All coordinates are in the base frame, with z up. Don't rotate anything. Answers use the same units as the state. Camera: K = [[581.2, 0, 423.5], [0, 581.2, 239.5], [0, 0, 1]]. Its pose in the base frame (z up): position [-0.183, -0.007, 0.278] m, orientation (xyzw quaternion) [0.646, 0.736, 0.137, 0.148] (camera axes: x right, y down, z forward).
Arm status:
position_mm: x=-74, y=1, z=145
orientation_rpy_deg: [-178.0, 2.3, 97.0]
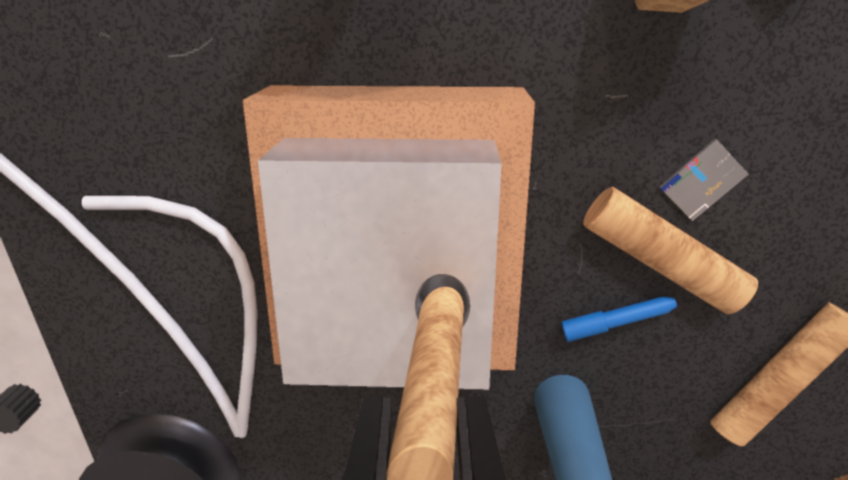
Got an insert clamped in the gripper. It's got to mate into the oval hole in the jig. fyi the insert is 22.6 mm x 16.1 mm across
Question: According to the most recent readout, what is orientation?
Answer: [-178.0, 2.3, 97.0]
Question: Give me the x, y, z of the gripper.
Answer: x=-74, y=1, z=145
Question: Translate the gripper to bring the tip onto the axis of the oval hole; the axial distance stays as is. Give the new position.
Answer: x=-76, y=1, z=145
